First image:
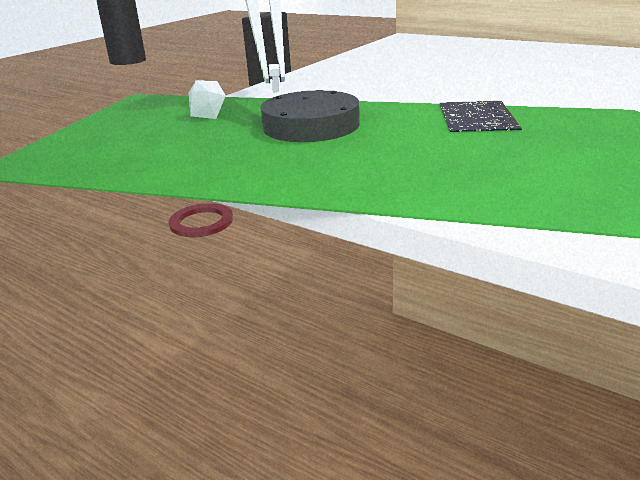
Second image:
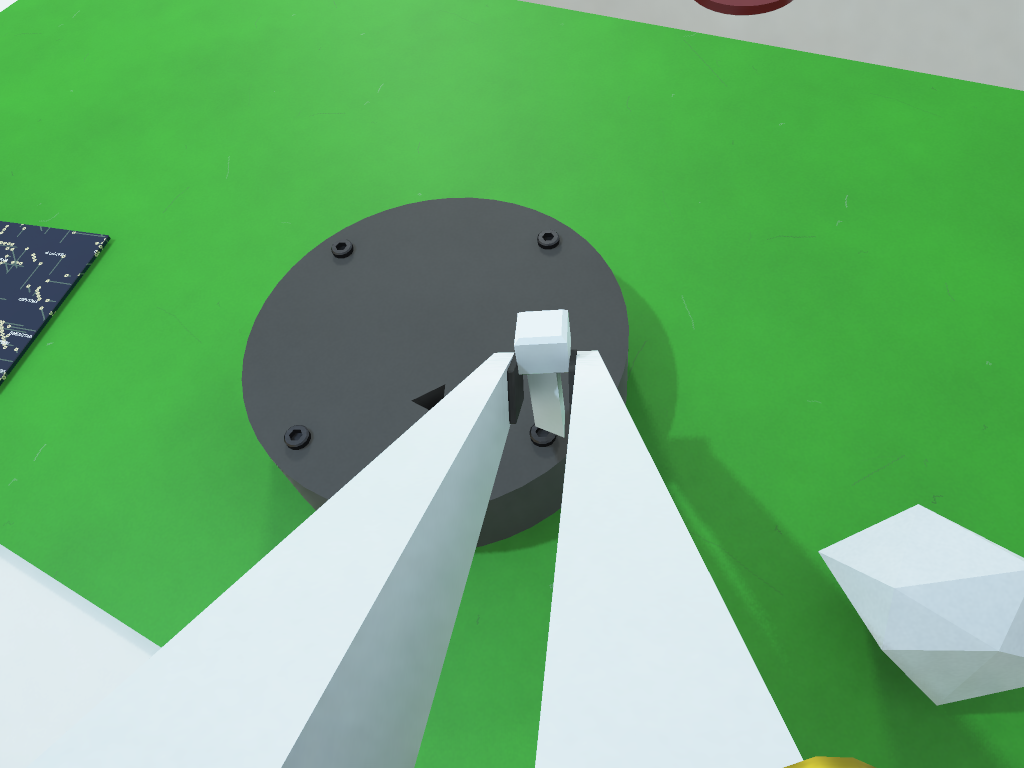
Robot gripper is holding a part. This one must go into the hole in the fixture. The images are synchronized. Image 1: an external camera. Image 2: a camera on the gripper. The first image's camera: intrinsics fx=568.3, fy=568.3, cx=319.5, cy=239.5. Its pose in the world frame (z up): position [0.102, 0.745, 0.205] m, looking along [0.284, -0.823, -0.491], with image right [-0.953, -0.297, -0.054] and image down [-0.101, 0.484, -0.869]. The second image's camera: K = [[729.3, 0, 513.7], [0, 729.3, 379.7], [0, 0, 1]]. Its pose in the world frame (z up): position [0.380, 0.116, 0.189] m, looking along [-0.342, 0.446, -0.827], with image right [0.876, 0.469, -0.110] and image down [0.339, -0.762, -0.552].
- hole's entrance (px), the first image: (305, 98)
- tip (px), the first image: (275, 92)
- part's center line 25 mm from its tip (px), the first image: (274, 70)
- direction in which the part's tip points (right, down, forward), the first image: [-0.02, 0.73, 0.68]
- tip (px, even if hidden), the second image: (555, 427)
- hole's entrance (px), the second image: (432, 400)
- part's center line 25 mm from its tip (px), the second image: (543, 341)
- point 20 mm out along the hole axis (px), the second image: (414, 352)
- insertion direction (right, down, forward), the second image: [0.11, 0.55, 0.83]
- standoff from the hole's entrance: 6 mm
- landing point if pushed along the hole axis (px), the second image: (556, 441)
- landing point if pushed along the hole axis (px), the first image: (275, 98)

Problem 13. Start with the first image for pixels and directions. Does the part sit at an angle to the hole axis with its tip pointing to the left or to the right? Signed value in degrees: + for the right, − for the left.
-3

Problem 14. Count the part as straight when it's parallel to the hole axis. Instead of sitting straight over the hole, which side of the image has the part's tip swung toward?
Left

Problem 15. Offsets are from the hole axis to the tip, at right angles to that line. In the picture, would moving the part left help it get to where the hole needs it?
No

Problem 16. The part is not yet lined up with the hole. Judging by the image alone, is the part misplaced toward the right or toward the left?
Toward the left

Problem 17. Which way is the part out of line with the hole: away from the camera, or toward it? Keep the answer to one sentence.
It is out of line away from the camera.

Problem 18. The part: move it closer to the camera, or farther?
Closer

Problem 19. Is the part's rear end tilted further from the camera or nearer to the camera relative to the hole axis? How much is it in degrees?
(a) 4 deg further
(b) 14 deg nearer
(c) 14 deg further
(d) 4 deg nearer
b

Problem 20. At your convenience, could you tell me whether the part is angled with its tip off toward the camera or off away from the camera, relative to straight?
Away

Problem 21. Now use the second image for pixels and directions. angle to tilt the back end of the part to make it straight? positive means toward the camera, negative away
+14°

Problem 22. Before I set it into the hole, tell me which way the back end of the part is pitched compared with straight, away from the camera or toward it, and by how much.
Away from the camera by 14°
